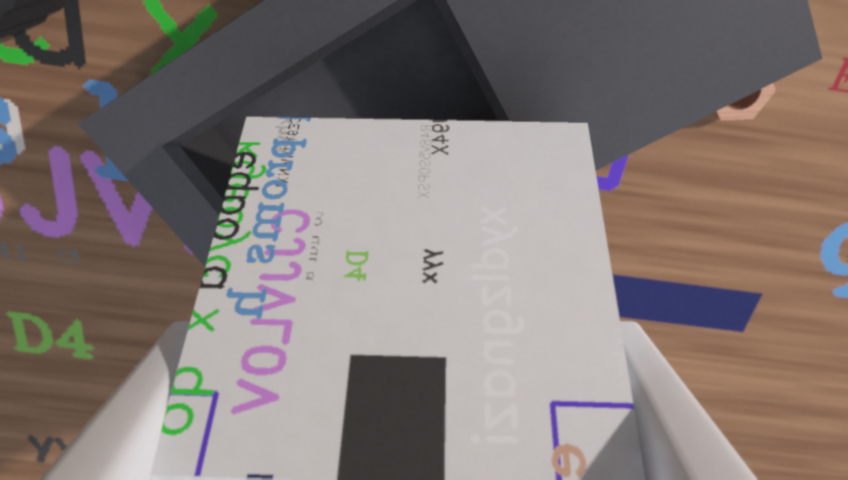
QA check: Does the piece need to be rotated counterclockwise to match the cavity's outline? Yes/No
Yes
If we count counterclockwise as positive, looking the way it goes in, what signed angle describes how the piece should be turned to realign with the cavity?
30°
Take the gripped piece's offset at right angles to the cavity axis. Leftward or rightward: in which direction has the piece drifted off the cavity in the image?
Rightward
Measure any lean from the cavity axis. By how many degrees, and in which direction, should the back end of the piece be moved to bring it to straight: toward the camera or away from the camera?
26°, toward the camera
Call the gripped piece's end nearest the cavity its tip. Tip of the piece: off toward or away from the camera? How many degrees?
Toward, 26°
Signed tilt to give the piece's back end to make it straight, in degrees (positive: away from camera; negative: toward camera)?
-26°
